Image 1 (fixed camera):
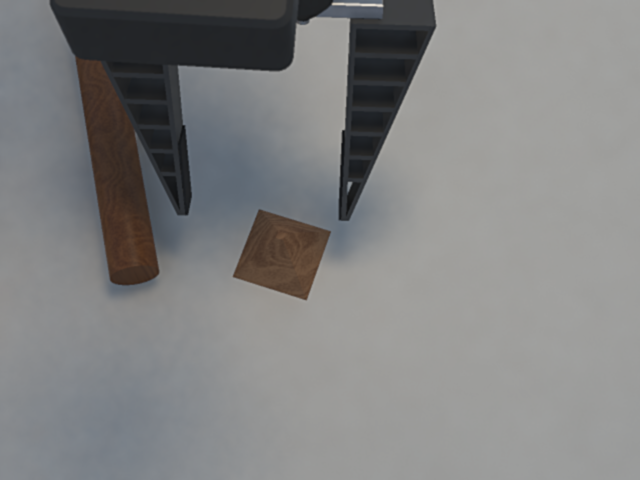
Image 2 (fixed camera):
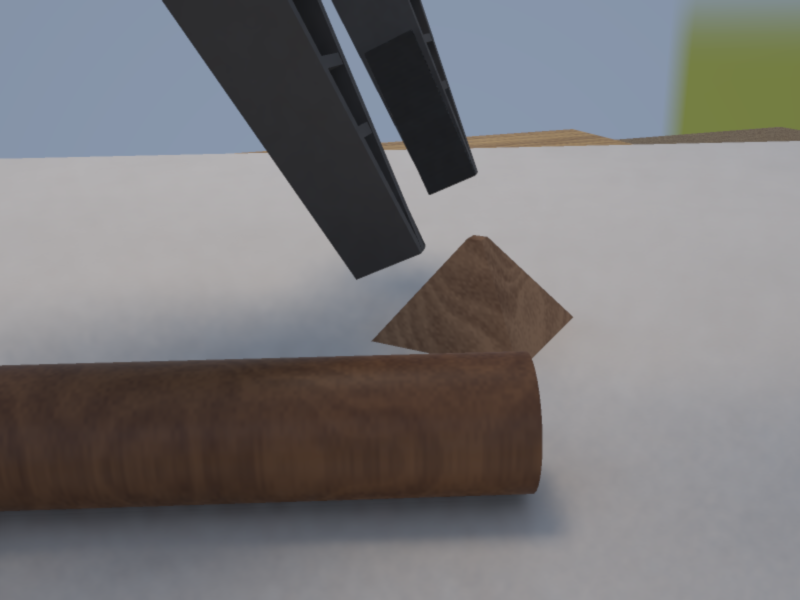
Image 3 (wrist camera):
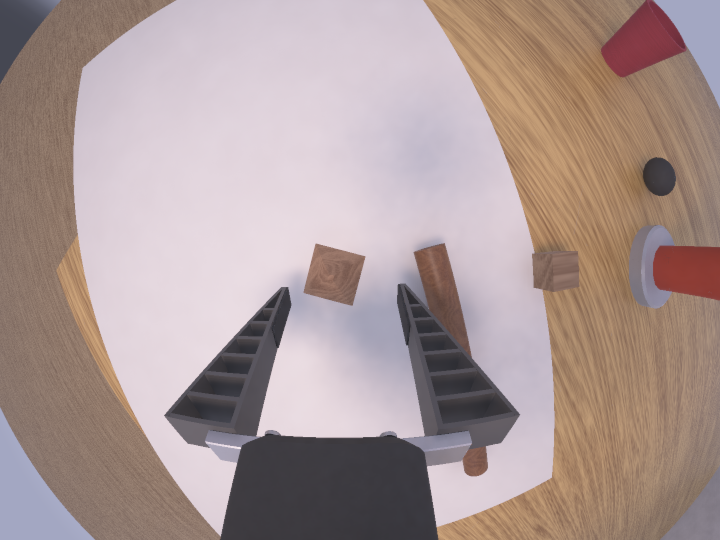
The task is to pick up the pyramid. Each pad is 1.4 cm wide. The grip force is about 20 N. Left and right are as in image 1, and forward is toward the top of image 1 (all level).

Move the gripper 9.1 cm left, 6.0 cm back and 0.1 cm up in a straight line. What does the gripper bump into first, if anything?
Nothing
